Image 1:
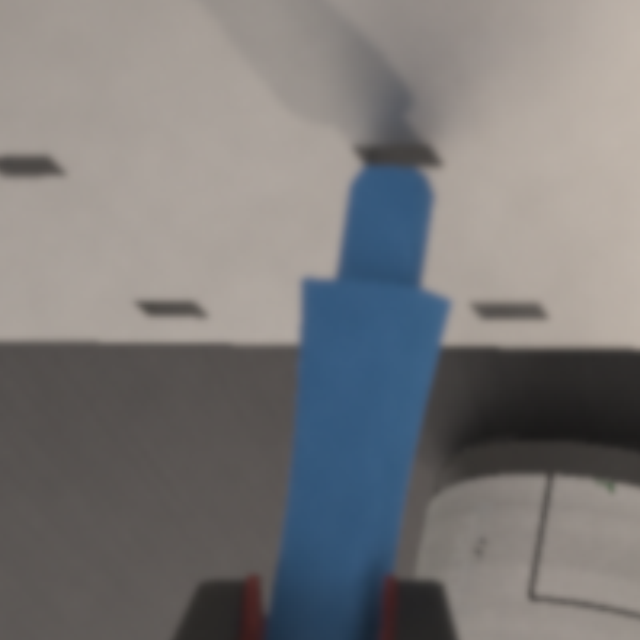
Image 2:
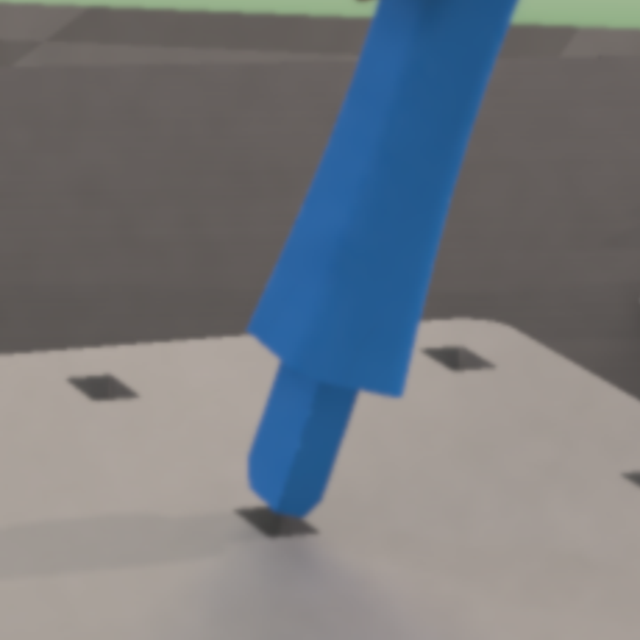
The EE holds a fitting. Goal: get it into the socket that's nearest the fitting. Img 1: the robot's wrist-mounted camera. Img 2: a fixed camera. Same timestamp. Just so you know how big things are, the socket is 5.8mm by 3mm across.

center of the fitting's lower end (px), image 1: (395, 170)
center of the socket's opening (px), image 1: (397, 156)
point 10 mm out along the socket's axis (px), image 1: (368, 290)
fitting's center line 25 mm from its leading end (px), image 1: (338, 547)
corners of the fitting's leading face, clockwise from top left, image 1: (363, 165), (415, 168), (427, 174), (375, 171)
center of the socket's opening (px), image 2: (276, 521)
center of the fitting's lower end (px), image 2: (276, 502)
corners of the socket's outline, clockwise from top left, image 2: (231, 509), (283, 504), (322, 533), (268, 538)
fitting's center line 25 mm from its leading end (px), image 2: (427, 58)
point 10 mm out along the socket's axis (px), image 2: (279, 339)
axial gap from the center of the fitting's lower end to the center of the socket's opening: 1 mm
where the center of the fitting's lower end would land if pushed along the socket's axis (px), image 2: (276, 521)
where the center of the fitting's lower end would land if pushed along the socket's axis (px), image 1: (398, 156)
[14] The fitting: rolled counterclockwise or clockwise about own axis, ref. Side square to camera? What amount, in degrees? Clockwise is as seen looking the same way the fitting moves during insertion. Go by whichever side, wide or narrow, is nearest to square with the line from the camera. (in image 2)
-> counterclockwise, 28°
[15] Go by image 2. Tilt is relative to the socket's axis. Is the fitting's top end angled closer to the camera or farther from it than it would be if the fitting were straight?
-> It's angled farther from the camera.
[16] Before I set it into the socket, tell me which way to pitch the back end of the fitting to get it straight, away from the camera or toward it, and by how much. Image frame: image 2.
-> Toward the camera by 2°
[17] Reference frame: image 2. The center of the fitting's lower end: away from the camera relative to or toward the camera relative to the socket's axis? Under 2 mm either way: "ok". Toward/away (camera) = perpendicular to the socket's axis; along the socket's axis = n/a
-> ok
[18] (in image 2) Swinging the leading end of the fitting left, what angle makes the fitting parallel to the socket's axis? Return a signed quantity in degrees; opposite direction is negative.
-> -17
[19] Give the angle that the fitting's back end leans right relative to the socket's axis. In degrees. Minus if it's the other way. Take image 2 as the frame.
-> 17
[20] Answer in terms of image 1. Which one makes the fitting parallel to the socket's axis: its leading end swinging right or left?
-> right
